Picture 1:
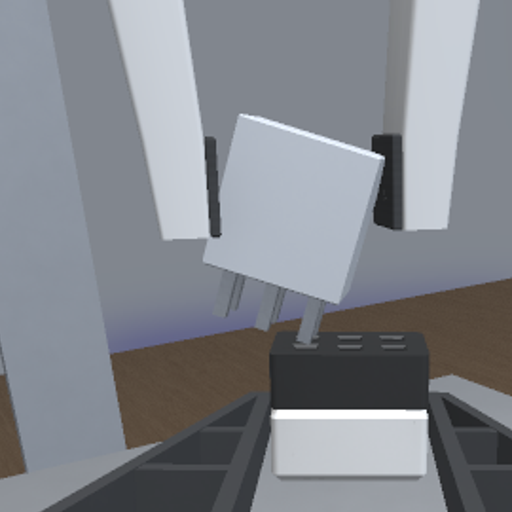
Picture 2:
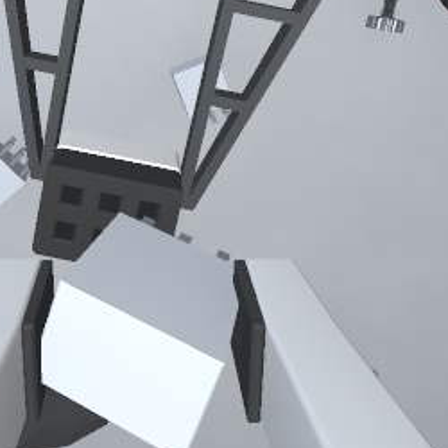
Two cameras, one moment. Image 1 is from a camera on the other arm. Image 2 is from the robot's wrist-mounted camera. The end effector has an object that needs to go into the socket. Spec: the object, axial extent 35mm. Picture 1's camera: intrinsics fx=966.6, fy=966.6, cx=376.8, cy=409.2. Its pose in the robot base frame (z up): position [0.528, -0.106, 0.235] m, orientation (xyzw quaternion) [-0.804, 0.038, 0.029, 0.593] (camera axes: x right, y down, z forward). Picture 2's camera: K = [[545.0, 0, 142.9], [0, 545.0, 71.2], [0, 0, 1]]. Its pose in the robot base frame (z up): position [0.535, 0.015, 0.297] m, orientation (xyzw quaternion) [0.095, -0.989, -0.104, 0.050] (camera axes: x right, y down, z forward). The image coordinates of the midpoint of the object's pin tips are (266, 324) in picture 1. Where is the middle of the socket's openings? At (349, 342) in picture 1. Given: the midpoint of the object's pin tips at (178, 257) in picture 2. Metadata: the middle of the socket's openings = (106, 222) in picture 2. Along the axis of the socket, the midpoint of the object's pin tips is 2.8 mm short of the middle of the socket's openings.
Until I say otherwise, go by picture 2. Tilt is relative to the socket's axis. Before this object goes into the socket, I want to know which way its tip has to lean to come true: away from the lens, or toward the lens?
Toward the lens
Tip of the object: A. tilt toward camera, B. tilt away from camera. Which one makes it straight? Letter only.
A
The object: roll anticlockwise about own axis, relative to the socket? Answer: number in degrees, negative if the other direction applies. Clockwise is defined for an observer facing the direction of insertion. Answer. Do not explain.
-6
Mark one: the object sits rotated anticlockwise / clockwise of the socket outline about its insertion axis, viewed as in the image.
clockwise
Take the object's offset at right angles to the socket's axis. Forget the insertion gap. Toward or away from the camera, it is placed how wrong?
Too far away from the camera
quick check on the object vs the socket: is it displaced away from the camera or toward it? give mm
away from the camera, 5.1 mm
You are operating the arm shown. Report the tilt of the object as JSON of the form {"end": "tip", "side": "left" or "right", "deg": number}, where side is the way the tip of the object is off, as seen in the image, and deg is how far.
{"end": "tip", "side": "right", "deg": 16}
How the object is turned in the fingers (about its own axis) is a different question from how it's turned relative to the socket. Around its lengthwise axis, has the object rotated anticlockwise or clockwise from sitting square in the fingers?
Clockwise
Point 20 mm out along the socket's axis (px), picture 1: (350, 233)
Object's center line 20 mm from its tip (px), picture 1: (294, 220)
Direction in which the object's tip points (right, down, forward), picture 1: [-0.29, 0.92, 0.27]
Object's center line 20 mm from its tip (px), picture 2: (150, 311)
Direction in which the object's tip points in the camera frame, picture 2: [0.29, -0.13, 0.95]
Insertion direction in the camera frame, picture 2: [0.03, -0.21, 0.98]
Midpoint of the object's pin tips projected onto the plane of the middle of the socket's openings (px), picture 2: (177, 249)
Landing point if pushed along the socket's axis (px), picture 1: (266, 339)
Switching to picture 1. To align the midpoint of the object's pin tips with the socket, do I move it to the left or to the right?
Right
